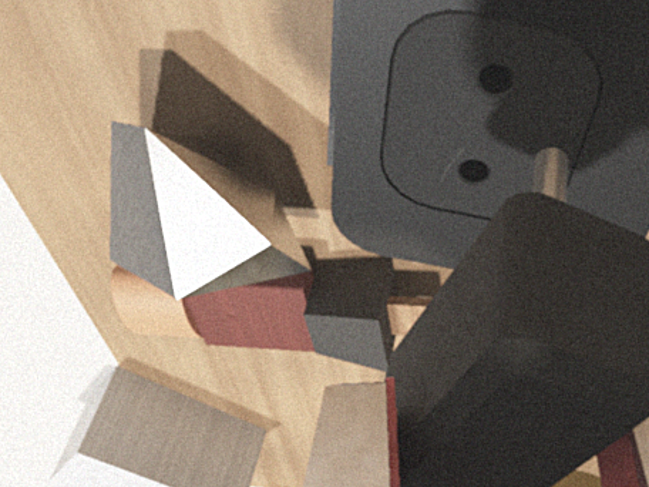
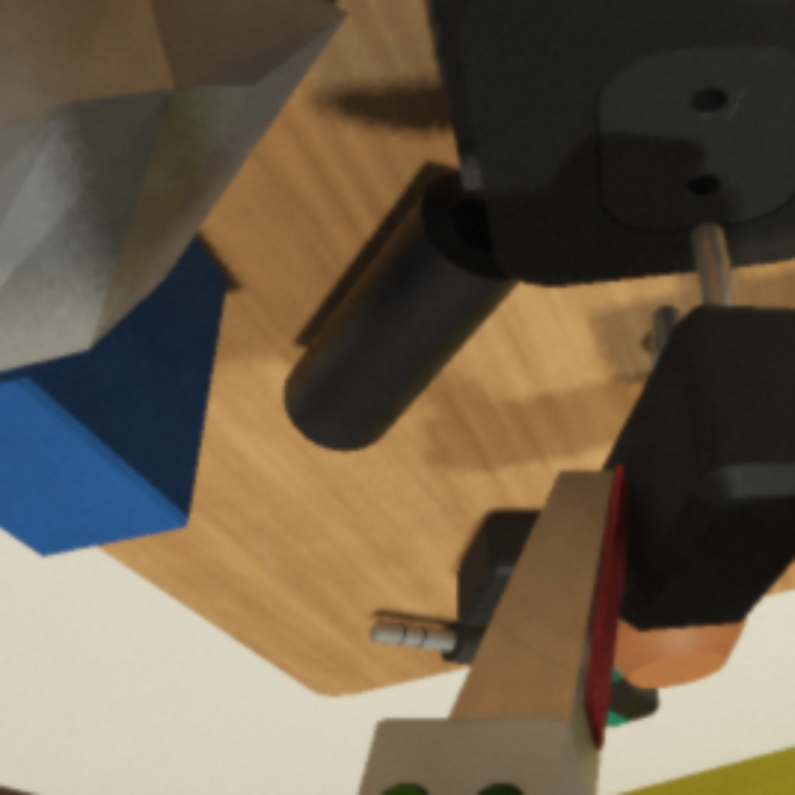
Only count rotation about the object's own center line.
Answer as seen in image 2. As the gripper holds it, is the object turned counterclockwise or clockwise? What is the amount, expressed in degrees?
21 degrees clockwise
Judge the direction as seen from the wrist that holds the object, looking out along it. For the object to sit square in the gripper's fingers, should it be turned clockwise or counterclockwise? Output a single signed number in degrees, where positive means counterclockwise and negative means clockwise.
21
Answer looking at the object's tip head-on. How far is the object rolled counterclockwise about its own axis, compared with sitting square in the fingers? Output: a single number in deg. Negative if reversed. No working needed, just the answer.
21
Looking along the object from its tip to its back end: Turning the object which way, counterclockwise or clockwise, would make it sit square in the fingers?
Clockwise
